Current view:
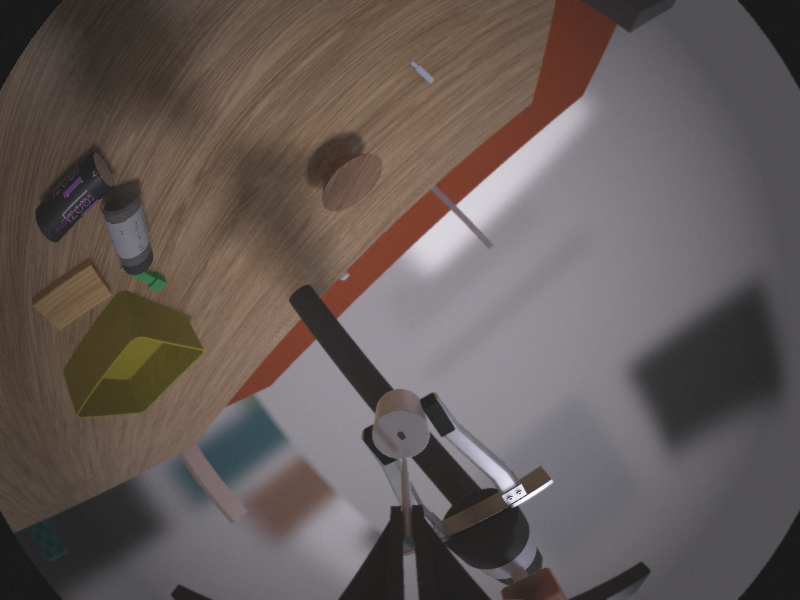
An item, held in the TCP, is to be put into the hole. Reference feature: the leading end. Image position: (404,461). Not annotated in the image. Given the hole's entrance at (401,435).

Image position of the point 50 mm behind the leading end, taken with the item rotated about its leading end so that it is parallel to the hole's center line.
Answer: (407,525)
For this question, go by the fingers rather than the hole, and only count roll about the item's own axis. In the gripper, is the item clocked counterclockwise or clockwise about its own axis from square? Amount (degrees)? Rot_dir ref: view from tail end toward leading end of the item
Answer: Unclear from this view: probably between 24 deg clockwise and 5 deg counterclockwise. I'd look again from closer, or from another side.
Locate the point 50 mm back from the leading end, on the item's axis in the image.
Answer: (407,525)
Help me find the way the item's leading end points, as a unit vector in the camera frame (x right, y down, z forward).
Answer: [-0.01, 0.00, 1.00]
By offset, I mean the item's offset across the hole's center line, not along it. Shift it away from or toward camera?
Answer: Toward
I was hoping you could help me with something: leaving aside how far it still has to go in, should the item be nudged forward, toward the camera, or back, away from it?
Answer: forward
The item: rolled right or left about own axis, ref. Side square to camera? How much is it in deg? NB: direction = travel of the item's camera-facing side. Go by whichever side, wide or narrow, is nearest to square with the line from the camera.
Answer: Hard to tell from this view: probably between 4 deg left and 26 deg right. I'd look again from closer, or from another side.
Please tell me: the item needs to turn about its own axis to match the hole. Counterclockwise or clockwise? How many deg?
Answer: Can't tell exactly from this view: somewhere between 13 deg counterclockwise and 42 deg counterclockwise. A closer look or another angle would help.
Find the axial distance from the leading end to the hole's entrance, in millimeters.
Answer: 2.3 mm
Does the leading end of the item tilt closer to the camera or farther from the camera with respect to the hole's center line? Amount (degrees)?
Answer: 0 deg
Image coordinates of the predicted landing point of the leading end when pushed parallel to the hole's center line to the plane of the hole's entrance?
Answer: (404,459)
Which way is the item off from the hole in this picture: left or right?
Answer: right
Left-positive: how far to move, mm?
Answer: 1.0 mm
